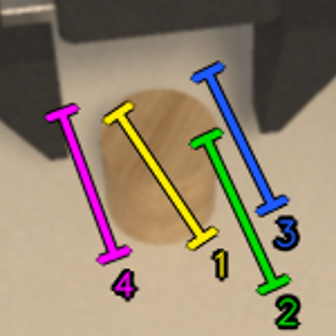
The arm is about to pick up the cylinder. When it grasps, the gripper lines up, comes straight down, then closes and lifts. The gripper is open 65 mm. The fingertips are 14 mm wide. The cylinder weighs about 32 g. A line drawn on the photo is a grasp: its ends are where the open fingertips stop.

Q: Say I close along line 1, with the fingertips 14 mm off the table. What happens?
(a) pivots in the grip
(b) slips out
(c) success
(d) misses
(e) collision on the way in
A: c
